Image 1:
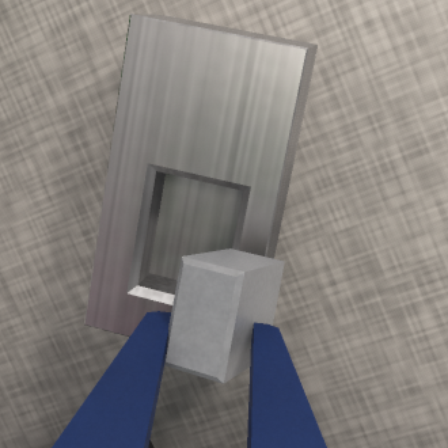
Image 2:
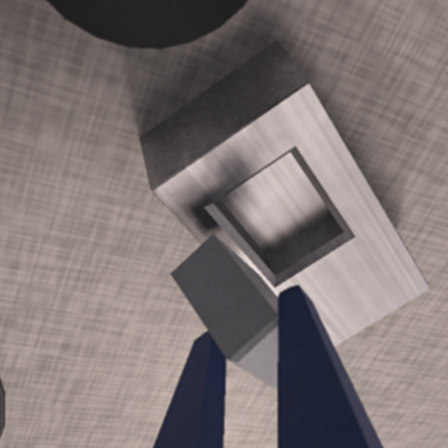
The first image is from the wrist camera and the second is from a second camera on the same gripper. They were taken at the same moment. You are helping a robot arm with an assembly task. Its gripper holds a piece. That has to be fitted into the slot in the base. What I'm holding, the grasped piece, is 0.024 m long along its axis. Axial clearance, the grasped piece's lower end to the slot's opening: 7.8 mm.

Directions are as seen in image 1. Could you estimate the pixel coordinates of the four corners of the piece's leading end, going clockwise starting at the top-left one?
(235, 254), (280, 264), (264, 348), (220, 336)

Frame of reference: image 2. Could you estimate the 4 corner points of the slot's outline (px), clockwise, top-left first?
(215, 208), (292, 156), (346, 236), (277, 280)

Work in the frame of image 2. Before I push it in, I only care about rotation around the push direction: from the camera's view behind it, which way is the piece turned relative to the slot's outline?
Counterclockwise

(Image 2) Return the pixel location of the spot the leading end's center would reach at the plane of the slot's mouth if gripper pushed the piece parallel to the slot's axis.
(207, 247)

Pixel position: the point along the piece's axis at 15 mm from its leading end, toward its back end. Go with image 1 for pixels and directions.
(221, 311)

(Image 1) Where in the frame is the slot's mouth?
(186, 241)

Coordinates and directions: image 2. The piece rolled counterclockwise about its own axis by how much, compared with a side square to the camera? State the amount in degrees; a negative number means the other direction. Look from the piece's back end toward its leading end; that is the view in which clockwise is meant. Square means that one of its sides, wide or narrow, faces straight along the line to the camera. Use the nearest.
10

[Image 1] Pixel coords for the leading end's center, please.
(249, 300)

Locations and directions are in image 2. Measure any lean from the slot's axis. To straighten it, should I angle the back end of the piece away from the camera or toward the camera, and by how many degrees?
Toward the camera, 8 degrees

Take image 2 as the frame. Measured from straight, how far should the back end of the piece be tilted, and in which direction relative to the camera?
8°, toward the camera

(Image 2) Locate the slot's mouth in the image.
(284, 222)

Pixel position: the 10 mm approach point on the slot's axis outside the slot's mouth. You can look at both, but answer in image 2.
(298, 252)

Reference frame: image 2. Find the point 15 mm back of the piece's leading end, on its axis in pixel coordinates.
(252, 322)

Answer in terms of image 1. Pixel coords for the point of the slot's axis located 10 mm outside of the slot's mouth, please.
(173, 257)

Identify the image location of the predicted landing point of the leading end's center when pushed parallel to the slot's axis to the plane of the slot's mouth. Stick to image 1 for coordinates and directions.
(256, 286)

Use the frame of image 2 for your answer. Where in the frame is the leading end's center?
(214, 271)

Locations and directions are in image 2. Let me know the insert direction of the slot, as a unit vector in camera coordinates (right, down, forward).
[-0.25, -0.61, 0.75]

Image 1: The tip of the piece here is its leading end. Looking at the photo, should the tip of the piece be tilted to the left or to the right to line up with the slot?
To the left.

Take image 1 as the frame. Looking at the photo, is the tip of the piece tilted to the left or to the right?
To the right.
